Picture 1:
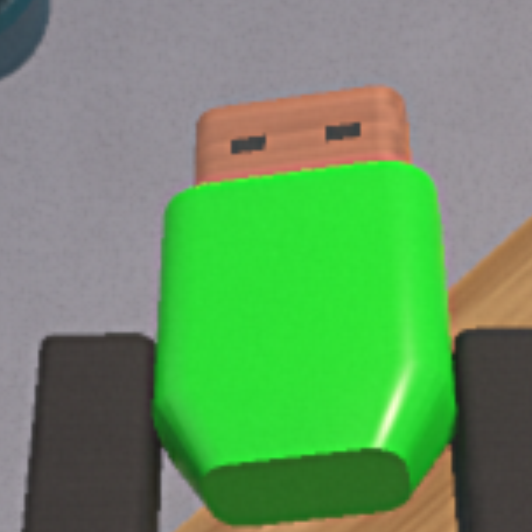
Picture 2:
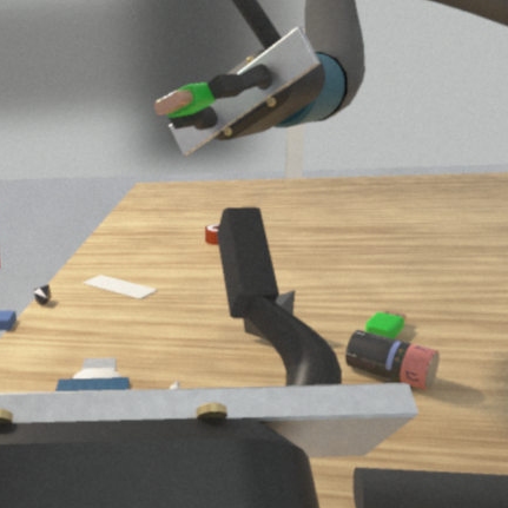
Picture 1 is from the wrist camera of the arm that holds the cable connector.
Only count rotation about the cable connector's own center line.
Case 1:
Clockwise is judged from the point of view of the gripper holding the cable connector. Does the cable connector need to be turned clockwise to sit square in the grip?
Yes
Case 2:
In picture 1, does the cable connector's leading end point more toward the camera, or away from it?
Away
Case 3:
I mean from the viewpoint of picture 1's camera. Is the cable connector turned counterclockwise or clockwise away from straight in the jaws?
Counterclockwise
